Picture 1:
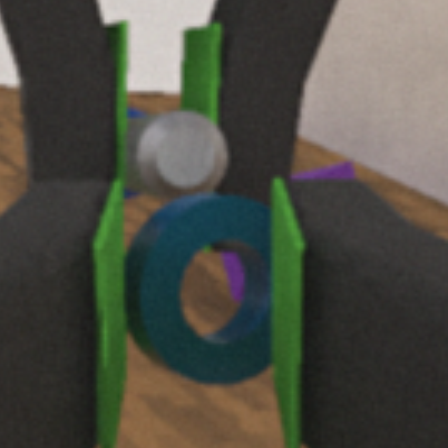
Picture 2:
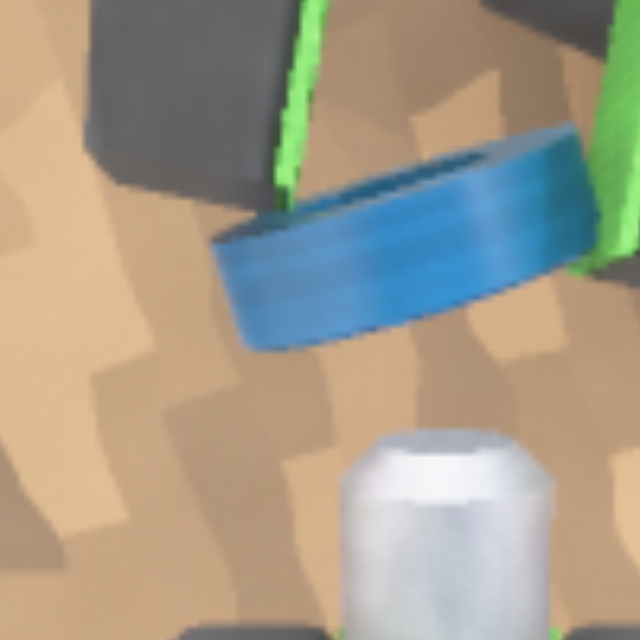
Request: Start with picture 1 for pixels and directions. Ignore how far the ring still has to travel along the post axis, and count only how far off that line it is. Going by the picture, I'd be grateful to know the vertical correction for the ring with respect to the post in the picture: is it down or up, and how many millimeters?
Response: Up, 12.4 mm

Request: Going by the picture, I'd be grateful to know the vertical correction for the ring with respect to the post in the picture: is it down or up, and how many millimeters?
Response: Up, 12.4 mm

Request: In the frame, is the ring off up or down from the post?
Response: down

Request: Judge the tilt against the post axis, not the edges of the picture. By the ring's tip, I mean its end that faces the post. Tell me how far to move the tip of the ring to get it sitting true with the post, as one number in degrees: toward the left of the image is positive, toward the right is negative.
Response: -16.0°

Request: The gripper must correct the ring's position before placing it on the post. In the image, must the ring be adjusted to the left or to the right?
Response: To the left
